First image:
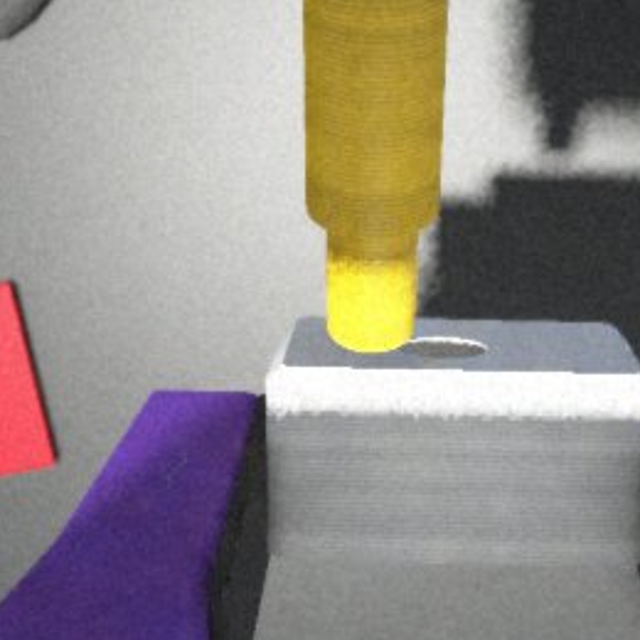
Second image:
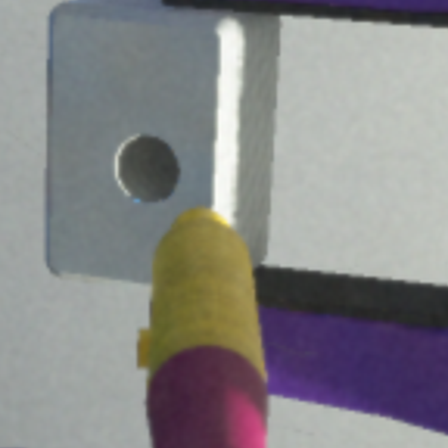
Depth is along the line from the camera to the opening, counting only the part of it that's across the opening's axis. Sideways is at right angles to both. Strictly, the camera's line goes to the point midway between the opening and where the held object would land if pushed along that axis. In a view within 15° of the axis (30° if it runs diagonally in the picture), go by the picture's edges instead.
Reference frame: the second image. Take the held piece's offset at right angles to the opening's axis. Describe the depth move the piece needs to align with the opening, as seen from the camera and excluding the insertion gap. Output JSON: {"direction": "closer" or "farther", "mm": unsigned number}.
{"direction": "farther", "mm": 3.0}

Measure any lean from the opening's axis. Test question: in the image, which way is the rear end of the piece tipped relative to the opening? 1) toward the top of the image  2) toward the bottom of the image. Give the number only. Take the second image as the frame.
2

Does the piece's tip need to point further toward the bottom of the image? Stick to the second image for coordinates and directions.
Yes

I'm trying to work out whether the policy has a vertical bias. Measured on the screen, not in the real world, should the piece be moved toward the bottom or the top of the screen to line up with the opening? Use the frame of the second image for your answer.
Top

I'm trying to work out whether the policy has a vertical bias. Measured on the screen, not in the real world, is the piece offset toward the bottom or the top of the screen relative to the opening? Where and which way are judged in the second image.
Bottom

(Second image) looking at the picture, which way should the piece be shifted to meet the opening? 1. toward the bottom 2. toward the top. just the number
2

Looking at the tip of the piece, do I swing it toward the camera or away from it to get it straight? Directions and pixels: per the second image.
Toward

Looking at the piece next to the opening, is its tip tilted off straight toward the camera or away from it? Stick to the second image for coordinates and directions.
Its tip is tilted off away from the camera.
